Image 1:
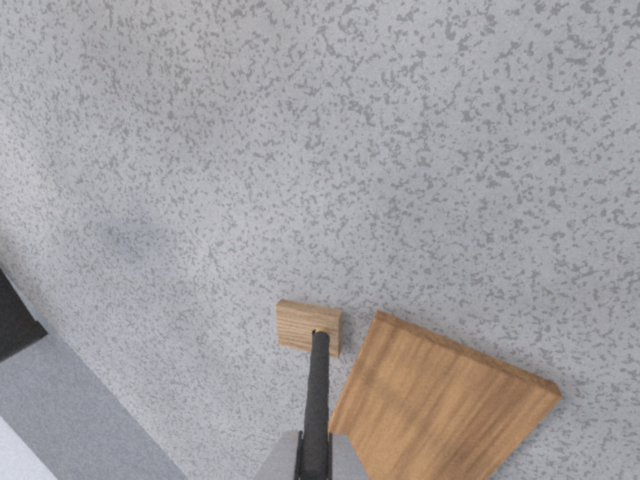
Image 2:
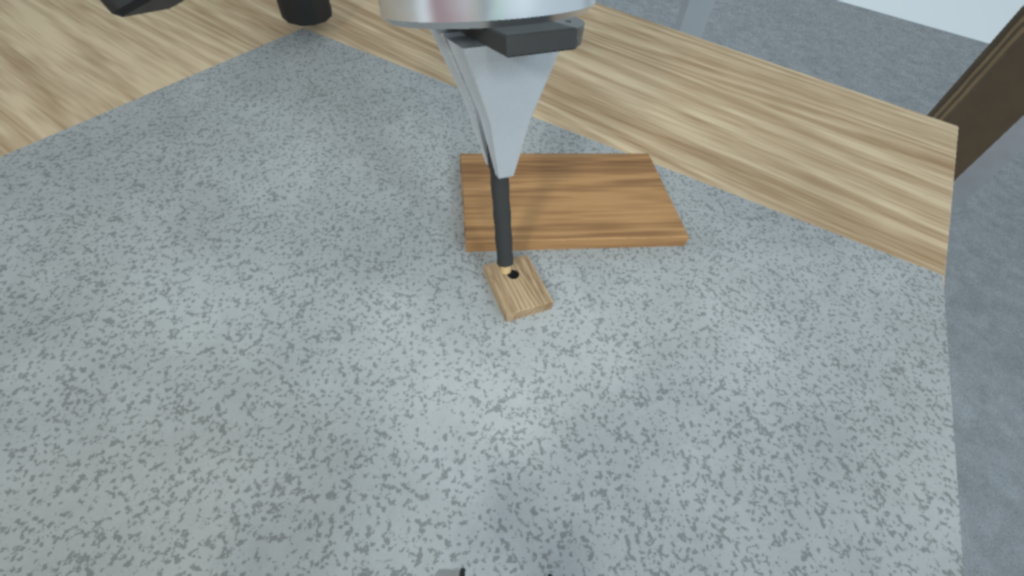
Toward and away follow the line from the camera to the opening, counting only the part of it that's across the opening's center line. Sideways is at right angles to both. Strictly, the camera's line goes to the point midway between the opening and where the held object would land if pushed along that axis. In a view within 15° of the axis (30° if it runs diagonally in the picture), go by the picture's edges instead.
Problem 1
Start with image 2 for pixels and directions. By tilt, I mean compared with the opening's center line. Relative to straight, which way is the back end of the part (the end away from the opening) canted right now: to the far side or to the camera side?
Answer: Far side

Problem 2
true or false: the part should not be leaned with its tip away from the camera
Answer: false

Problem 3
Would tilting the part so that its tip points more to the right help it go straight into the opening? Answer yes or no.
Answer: no

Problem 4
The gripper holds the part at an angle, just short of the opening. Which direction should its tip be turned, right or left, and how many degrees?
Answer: Left, 8 degrees

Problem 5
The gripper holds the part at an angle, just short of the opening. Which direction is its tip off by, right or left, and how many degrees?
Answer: Right, 8 degrees

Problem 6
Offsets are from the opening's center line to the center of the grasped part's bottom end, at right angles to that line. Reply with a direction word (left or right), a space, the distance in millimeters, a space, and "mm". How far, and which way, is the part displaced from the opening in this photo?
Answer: left 4.3 mm

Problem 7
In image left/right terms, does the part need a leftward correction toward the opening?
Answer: No
